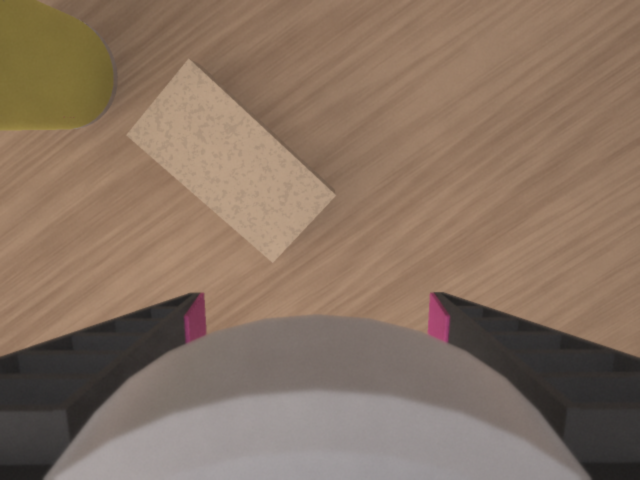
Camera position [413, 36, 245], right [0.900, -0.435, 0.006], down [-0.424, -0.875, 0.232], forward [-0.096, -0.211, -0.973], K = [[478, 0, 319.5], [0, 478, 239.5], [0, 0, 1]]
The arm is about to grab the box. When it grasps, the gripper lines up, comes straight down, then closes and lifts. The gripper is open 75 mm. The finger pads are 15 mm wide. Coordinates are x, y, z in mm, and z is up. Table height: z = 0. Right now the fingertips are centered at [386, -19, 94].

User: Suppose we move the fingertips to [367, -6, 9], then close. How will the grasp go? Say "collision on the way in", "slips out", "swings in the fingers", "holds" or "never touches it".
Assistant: slips out
